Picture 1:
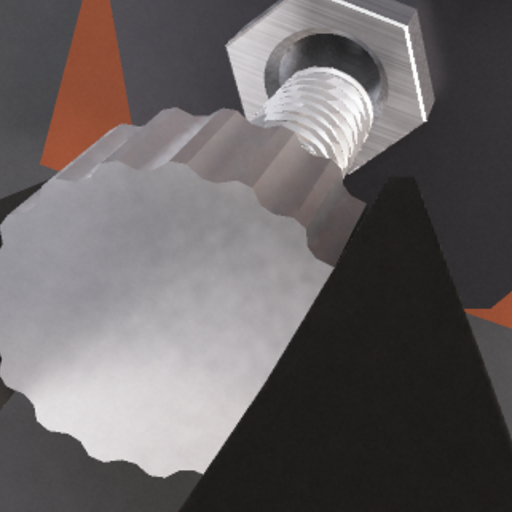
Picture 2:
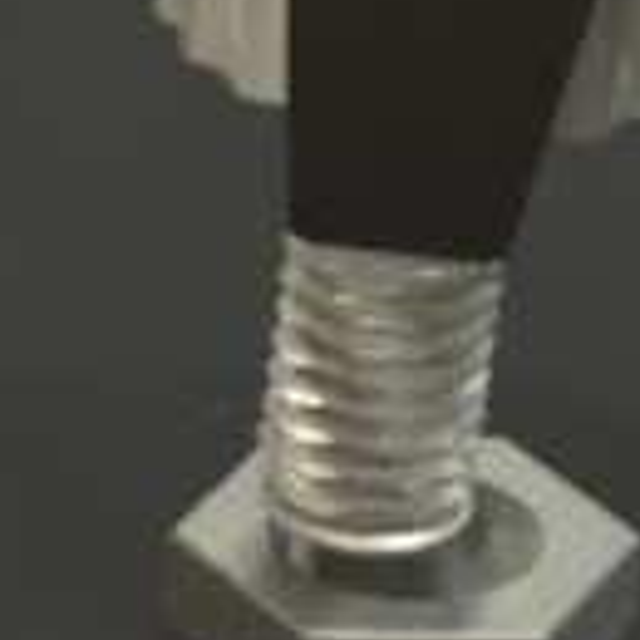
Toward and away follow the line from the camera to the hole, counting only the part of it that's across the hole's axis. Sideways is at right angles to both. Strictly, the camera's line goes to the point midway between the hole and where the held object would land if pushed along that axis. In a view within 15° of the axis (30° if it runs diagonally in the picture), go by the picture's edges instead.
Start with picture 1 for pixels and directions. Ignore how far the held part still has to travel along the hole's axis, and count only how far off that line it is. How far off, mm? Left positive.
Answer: -2.2 mm
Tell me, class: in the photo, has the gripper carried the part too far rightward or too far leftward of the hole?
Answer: It has carried it too far rightward.
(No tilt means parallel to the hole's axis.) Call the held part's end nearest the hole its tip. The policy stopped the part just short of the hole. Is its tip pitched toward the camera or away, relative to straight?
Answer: Its tip is pitched away from the camera.
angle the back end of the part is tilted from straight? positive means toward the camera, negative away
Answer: +2.6°
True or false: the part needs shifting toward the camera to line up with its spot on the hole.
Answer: True
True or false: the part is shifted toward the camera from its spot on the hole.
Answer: False
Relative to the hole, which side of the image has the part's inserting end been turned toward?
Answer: Right
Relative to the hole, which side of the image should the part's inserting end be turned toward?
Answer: Left
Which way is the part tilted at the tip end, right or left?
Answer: Right
